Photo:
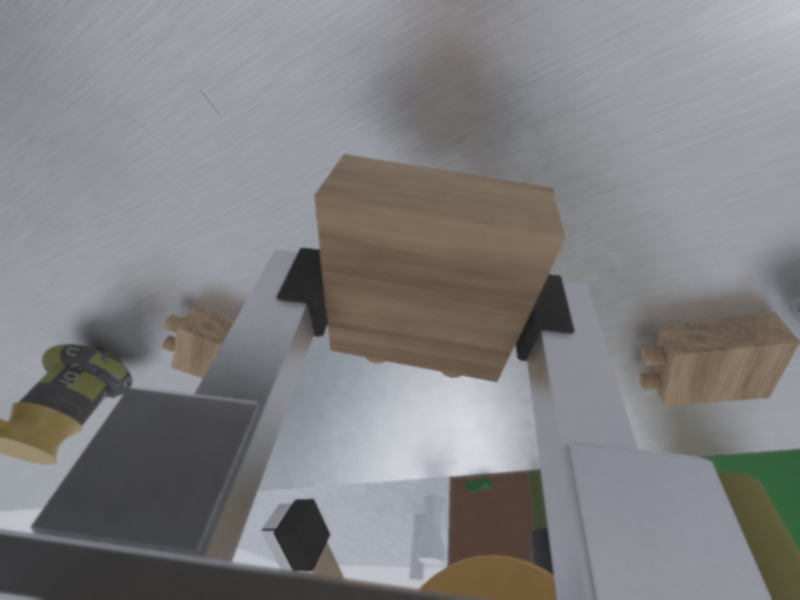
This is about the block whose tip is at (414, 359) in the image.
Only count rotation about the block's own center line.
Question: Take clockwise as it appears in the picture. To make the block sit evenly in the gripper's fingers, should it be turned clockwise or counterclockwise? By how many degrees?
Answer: 3° counterclockwise
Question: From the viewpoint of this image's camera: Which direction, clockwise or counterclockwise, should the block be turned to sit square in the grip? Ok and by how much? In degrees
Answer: 3° counterclockwise
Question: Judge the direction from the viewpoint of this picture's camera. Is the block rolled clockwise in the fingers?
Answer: yes
